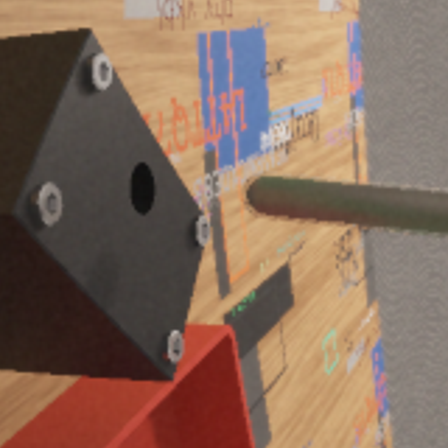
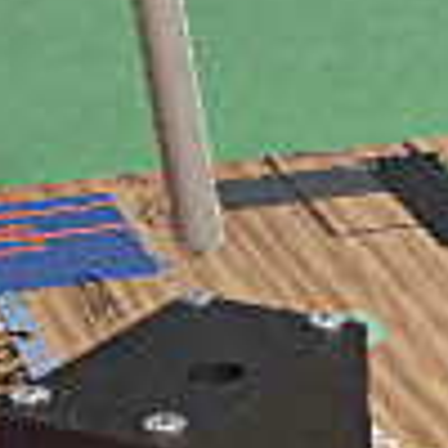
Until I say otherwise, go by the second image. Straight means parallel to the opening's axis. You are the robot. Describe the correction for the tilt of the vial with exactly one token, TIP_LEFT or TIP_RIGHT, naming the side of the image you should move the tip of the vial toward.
TIP_LEFT

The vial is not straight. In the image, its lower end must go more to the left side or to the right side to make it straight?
left

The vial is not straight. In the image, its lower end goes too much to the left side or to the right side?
right

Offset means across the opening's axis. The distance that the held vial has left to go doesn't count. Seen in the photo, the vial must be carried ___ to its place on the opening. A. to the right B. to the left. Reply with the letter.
A

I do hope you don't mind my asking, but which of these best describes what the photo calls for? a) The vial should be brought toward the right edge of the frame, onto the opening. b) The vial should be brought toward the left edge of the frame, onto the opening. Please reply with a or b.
a

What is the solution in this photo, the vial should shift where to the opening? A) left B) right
B

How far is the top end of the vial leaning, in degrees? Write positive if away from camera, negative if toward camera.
-4.4°

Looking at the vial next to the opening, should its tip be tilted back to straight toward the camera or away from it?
Its tip should be tilted back toward the camera.
